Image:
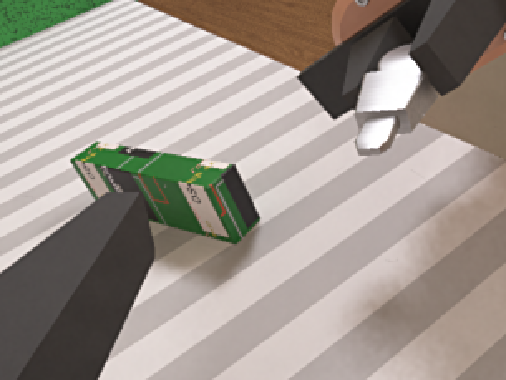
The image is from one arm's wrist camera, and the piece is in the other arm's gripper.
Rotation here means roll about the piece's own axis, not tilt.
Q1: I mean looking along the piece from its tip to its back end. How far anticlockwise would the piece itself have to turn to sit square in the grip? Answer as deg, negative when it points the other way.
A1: 25

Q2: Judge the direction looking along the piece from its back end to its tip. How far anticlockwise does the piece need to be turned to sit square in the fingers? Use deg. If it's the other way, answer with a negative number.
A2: -25

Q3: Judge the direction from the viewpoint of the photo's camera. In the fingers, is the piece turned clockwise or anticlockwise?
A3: Clockwise
